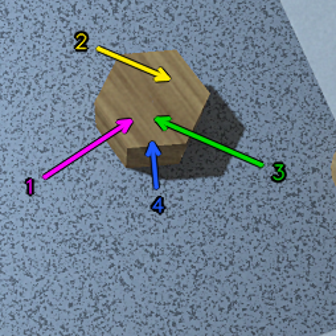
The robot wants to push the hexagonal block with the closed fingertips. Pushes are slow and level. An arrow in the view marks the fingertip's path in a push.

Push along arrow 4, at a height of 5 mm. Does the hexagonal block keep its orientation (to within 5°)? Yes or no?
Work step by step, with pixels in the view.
The push goes from (156, 187) to (152, 143).
In the view, it goes mostly up.
The center of mass is at (150, 111). Projected to the push's height, it's at (148, 119).
The push's line passes through the center of mass.
Pushing up, through the center of mass, slides it with almost no turn.
Answer: Yes
